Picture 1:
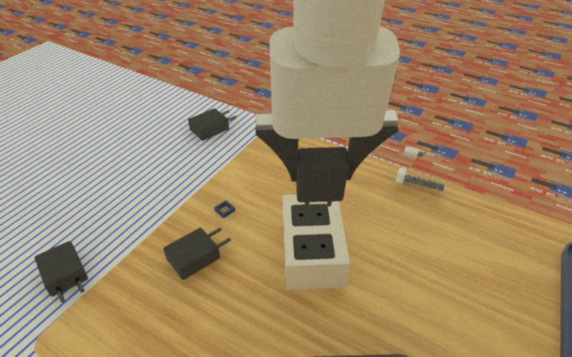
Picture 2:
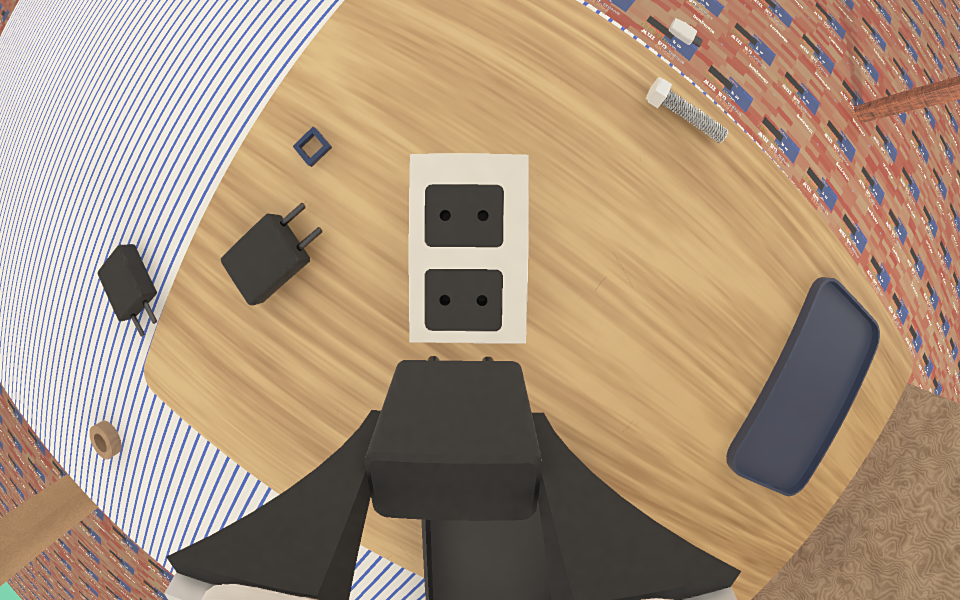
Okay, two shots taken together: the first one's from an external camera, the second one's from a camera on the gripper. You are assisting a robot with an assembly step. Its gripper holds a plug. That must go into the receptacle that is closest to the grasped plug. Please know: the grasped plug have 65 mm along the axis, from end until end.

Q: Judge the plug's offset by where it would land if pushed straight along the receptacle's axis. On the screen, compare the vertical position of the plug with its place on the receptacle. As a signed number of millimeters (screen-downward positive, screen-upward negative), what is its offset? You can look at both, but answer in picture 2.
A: +12.2 mm
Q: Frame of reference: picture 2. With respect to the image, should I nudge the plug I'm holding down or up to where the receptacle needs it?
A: up
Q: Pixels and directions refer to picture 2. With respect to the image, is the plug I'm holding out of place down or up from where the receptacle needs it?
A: down
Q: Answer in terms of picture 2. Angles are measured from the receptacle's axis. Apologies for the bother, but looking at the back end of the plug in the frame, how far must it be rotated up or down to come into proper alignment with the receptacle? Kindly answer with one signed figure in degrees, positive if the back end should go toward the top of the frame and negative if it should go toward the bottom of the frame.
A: +11.0°
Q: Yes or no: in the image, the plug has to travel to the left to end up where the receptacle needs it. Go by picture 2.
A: Yes
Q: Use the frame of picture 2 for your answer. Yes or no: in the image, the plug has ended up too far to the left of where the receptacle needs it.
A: No
